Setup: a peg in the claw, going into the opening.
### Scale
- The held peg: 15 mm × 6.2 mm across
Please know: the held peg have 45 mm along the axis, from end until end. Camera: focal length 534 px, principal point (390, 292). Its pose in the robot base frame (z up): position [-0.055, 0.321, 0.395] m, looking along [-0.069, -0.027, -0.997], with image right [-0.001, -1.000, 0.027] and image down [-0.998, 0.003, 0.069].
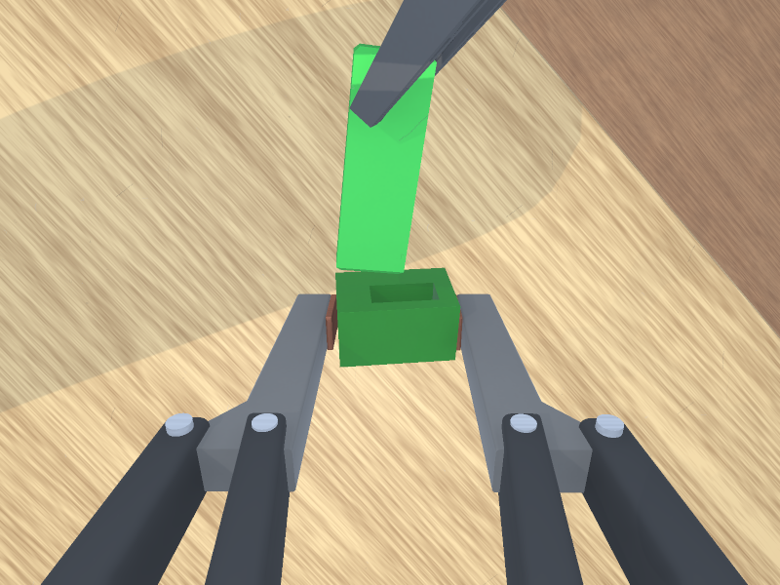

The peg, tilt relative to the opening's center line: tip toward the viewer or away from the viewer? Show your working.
If it were straight, the peg would be seen about 60° from end-on
It's seen about 62° from end-on
Its back end leans 62 - 60 = 2° away from the viewer, so its tip points toward the viewer
Final answer: toward
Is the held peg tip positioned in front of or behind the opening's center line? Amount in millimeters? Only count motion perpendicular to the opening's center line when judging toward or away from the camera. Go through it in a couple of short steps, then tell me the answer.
Tip at (369, 267), opening at (403, 292)
Gap along the axis ≈ 13.3 mm
Pushed straight in, it lands at (369, 315)
Its miss has a component of 23.7 px toward the viewer
Scale that way ≈ 2.22 px/mm
Offset = 23.7 / 2.22 = 10.7 mm
Final answer: in front, 10.7 mm
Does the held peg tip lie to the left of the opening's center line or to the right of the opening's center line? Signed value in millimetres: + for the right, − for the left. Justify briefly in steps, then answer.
Tip at (369, 267), opening at (403, 292)
Gap along the axis ≈ 13.3 mm
Pushed straight in, it lands at (369, 315)
Its miss has a component of 33.7 px to the left
Scale that way ≈ 4.04 px/mm
Offset = 33.7 / 4.04 = 8.3 mm
Final answer: -8.3
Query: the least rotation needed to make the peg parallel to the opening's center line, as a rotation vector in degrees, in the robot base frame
[-3, -2, 6]
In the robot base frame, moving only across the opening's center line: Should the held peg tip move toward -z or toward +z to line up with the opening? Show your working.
Move to the right ≈ 8.4 mm, along [-0.01, -1.00, 0.02]
Move away from the viewer ≈ 10.6 mm, along [0.47, -0.03, -0.88]
z: 8.4 × 0.02 + 10.6 × -0.88 = -9.2 mm
Final answer: -z
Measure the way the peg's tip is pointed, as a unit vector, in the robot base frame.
[-0.89, 0.11, -0.44]
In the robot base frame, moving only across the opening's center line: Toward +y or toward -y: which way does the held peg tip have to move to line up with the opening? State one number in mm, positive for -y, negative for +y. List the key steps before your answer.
Move to the right ≈ 8.4 mm, along [-0.01, -1.00, 0.02]
Move away from the viewer ≈ 10.6 mm, along [0.47, -0.03, -0.88]
y: 8.4 × -1.0 + 10.6 × -0.03 = -8.7 mm
Final answer: 8.7
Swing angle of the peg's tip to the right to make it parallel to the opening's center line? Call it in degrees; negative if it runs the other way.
6
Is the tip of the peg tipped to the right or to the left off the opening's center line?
left
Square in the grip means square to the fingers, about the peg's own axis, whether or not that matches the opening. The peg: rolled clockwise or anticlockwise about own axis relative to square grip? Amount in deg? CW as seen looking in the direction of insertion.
anticlockwise, 23 degrees
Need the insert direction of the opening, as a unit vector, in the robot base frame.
[-0.88, 0.00, -0.47]
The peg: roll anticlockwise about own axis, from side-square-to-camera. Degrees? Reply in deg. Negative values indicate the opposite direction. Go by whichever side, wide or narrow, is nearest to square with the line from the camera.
6
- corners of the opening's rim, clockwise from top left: (369, 285), (433, 282), (439, 299), (371, 303)
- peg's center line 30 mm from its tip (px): (385, 134)
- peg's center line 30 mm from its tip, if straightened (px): (367, 134)
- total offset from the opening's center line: 13.5 mm
